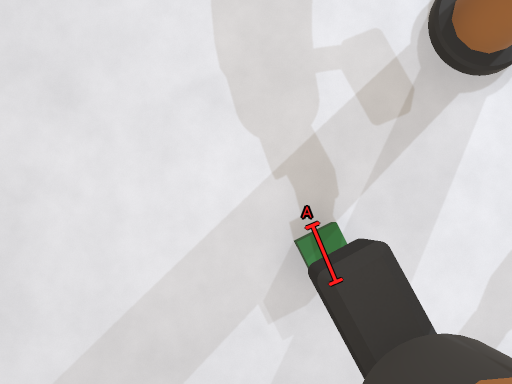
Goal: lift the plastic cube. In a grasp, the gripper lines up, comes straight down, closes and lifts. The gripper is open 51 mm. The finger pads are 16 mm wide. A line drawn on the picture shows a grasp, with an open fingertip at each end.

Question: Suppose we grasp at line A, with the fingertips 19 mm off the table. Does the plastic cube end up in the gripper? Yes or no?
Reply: Yes
